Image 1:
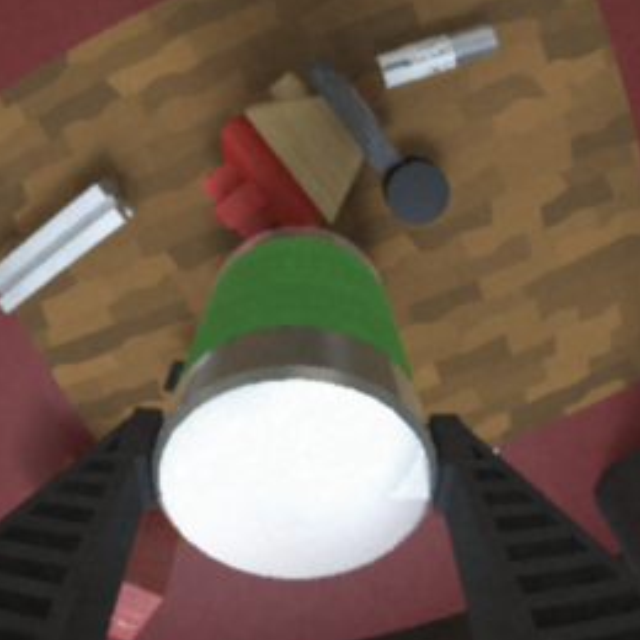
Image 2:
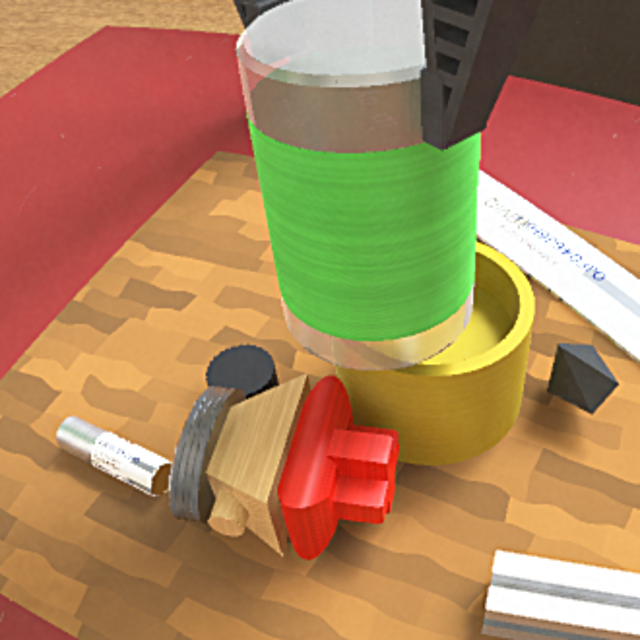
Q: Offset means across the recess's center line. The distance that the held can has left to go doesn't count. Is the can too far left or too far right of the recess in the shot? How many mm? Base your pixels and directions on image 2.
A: Left, 17.7 mm
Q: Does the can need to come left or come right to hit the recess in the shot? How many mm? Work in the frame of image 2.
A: Right, 17.7 mm
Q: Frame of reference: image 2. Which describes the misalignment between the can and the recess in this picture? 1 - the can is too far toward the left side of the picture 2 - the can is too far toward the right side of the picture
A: 1
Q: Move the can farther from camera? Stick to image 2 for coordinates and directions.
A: Yes
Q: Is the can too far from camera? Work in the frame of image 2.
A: No
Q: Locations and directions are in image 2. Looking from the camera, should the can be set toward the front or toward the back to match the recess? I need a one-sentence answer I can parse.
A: It should be set toward the back.
